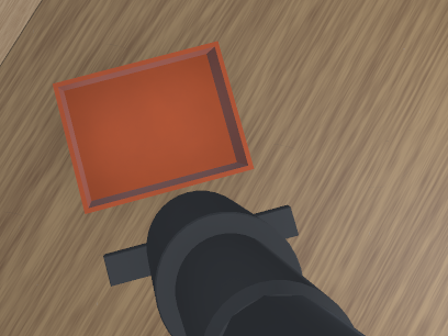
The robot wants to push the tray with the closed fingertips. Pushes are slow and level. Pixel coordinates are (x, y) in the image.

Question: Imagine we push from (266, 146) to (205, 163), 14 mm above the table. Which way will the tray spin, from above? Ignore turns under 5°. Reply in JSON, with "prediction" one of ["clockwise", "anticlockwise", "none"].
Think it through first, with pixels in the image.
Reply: In the image, it goes mostly left.
The center of mass is at (150, 126).
The push's line passes below the center of mass.
Pushing left, below the center of mass, turns it clockwise.
Answer: {"prediction": "clockwise"}
